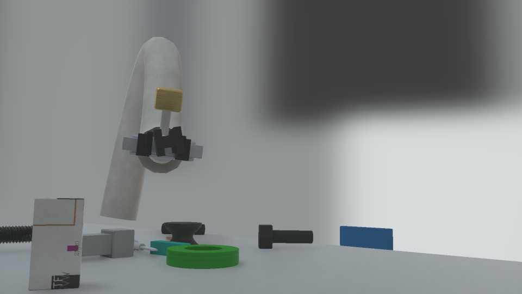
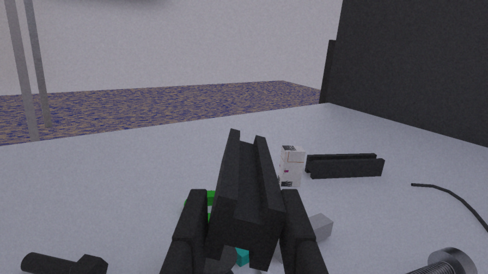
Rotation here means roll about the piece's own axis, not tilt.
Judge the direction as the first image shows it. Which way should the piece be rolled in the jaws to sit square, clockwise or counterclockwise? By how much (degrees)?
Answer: 16 degrees clockwise

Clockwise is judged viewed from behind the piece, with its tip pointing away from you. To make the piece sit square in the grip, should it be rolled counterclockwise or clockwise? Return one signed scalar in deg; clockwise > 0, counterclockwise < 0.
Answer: -16

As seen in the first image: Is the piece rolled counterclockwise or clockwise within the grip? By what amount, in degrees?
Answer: 16 degrees counterclockwise
